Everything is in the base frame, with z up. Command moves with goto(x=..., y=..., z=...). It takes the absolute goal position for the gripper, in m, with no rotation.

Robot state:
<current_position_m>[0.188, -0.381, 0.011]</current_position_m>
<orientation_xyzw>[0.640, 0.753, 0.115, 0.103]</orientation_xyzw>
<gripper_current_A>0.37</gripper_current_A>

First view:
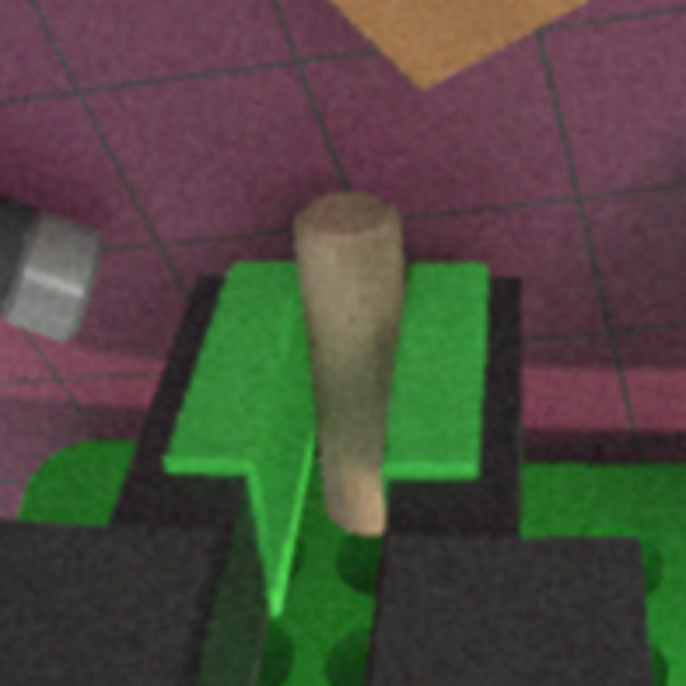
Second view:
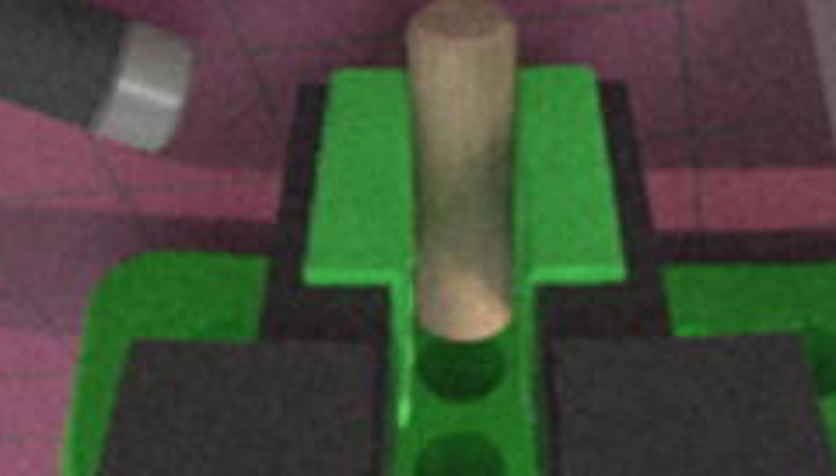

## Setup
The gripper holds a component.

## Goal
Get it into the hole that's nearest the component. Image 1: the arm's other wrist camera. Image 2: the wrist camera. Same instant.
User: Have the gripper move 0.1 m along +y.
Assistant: goto(x=0.188, y=-0.281, z=0.011)
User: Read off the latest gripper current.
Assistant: 0.37 A
